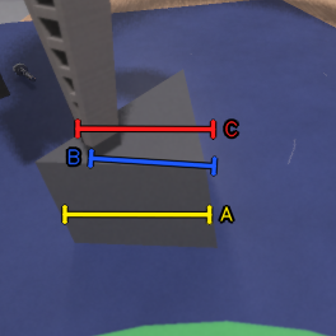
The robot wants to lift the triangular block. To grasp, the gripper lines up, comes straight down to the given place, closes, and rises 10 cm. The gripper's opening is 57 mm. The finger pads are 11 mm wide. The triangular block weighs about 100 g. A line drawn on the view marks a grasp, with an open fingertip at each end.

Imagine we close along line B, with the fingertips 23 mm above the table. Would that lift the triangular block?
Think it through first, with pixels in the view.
Open fingertips: (90, 158) and (214, 166)
Way in: clear.
The fingers overlap it by 20 mm from their tips.
Width at the pads: 44 mm
Once gripped, the pads press on it about 20° from head-on.
Weight: about 100 g
Center of mass: (157, 163), 1 mm horizontally from the middle of where it's gripped
The pads can hold that.
Answer: Yes.
